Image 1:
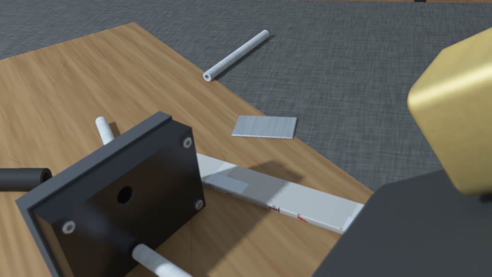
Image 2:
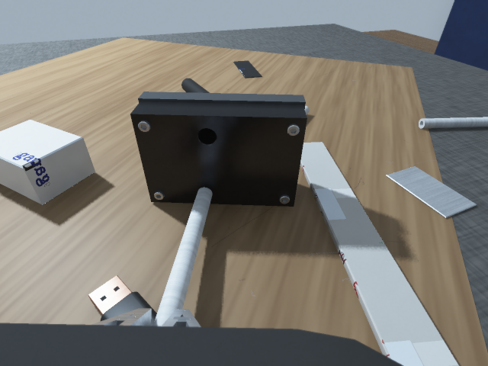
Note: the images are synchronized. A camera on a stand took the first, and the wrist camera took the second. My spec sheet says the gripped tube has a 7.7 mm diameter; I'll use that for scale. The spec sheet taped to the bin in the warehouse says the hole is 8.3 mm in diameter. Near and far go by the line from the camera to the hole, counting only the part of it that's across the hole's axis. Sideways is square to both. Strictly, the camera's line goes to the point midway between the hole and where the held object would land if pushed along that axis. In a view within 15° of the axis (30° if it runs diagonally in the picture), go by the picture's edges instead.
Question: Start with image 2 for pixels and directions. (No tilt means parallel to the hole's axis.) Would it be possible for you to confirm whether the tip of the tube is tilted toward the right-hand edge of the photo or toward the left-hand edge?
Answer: It is tilted toward the right-hand edge.
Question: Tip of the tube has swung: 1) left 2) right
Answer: 2
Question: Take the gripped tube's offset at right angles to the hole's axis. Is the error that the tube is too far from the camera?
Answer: Yes
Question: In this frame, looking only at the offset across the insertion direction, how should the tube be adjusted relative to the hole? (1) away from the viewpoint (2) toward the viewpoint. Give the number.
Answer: 2
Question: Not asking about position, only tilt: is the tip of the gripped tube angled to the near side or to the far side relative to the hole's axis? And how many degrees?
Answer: Far side, 2°
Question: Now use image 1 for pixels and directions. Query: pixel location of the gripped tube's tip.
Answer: (139,251)
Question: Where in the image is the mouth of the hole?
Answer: (125,195)
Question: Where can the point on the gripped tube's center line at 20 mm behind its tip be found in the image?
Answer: (167,270)
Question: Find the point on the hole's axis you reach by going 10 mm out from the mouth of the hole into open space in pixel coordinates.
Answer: (140,204)
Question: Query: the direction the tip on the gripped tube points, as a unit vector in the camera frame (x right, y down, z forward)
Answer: [-0.76, -0.27, 0.59]
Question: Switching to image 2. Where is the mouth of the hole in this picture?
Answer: (207,137)
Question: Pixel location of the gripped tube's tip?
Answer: (205,193)
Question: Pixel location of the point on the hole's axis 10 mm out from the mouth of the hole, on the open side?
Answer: (204,148)
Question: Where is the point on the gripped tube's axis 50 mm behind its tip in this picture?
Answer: (181,272)
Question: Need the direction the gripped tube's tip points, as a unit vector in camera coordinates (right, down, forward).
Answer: [0.08, -0.56, 0.83]
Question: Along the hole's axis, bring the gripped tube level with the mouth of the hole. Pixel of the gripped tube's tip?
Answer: (205,190)
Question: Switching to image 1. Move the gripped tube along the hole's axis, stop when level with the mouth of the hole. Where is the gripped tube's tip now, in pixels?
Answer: (136,249)
